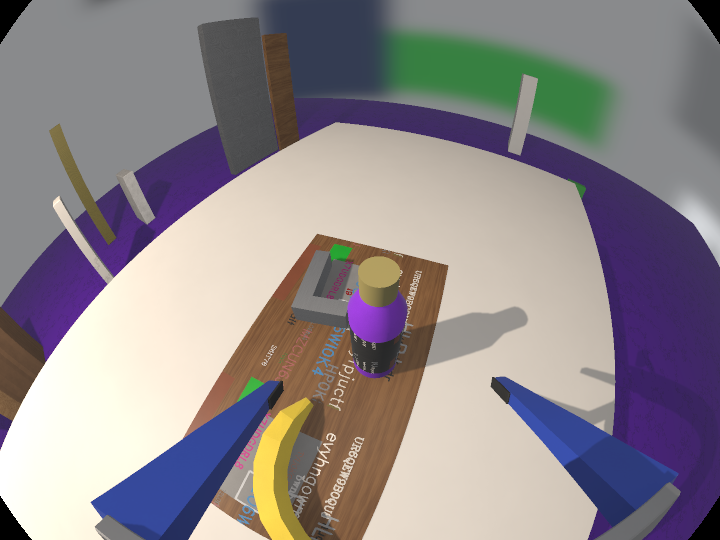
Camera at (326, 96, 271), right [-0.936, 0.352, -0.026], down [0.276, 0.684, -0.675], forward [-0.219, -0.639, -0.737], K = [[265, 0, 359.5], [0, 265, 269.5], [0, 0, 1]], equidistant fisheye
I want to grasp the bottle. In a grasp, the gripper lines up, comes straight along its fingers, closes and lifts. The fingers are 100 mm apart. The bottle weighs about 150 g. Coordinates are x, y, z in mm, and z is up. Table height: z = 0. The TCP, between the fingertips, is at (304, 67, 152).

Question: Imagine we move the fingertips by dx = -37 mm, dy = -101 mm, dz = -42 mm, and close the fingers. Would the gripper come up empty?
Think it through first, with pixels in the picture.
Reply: Open fingertips: (316, 274) and (436, 273)
Their height above the table: 110 mm
Way in: clear.
The fingers overlap it by 48 mm from their tips.
Width at the pads: 25 mm
Once gripped, the pads press on it head-on.
Weight: about 150 g
Center of mass: (376, 331)
The pads can hold that.
Answer: No
